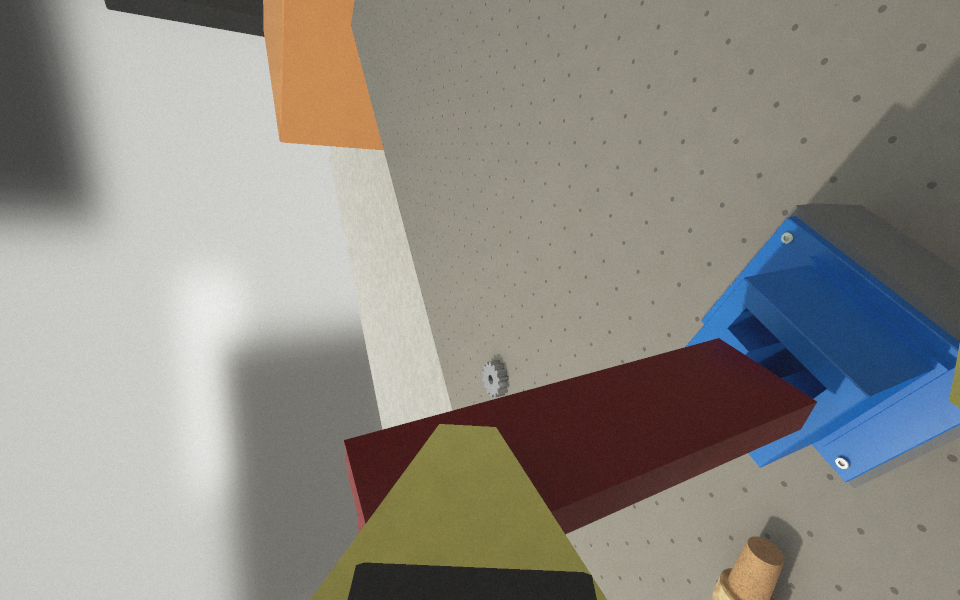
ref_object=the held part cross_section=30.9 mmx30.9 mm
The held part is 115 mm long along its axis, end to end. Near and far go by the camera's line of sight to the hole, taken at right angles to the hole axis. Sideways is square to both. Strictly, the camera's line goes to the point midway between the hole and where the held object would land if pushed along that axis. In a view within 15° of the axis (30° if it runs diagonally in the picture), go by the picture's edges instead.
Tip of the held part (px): [744, 406]
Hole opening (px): [751, 374]
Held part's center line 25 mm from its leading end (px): [685, 428]
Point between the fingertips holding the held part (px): [463, 482]
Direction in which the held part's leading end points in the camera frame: [0.90, -0.15, 0.41]
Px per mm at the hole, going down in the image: 3.3
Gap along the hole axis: 11.9 mm
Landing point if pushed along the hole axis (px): [769, 397]
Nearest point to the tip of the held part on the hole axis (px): [726, 382]
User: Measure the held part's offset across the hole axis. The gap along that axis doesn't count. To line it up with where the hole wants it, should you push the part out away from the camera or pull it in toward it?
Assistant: Push out
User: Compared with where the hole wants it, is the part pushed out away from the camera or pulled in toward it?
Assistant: Pulled in
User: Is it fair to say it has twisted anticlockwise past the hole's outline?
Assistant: Yes
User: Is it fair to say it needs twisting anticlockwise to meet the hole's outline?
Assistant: No
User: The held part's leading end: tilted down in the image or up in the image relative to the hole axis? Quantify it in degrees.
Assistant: 0.3° up
